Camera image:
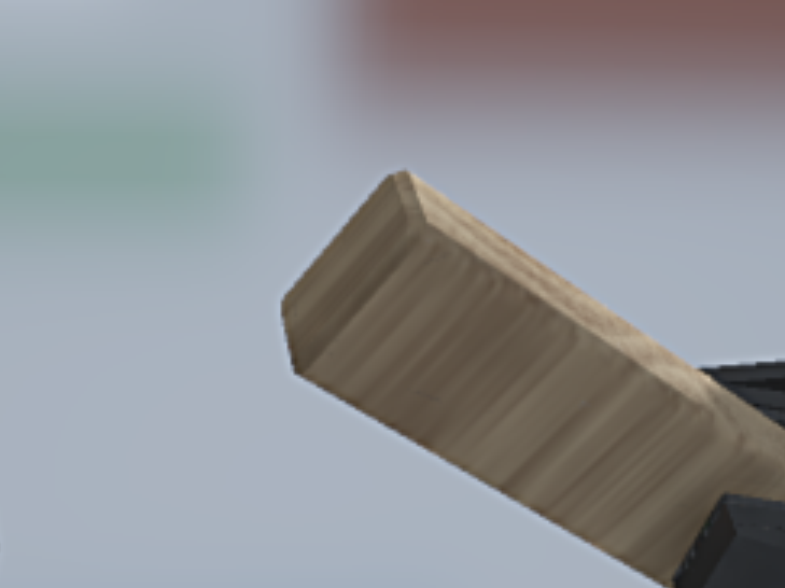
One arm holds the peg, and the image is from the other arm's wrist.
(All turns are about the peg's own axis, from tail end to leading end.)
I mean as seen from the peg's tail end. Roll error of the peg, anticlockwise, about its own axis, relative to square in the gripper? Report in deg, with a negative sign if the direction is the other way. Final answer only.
-5
